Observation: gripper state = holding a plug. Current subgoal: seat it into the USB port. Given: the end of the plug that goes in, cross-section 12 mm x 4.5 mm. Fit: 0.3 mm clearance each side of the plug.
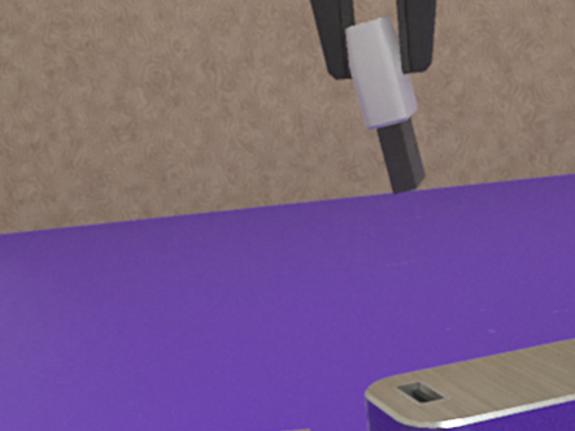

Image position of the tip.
(410,185)
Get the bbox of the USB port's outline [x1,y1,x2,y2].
[395, 382, 445, 404]
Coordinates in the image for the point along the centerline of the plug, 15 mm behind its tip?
(388,102)
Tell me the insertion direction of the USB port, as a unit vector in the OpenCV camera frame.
[0.09, 0.94, 0.32]
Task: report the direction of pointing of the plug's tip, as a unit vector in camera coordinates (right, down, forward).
[0.26, 0.91, 0.31]
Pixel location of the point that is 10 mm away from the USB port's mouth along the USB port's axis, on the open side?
(415,343)
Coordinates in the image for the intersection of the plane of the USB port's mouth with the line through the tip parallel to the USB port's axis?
(427,397)
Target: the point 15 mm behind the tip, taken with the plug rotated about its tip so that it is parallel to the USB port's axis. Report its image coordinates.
(402,100)
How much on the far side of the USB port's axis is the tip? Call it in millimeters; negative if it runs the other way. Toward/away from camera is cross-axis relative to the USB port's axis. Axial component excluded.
-3.1
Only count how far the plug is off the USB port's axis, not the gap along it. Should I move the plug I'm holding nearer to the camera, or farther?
I should move it farther.
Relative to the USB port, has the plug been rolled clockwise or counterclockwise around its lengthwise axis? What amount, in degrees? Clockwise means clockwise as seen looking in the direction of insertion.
31.1 degrees clockwise
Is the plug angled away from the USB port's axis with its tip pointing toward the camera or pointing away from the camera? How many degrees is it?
0.1 degrees away
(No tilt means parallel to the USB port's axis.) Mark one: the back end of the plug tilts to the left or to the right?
left
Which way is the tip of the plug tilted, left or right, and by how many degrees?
Right, 9.7 degrees
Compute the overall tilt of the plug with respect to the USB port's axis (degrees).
9.7
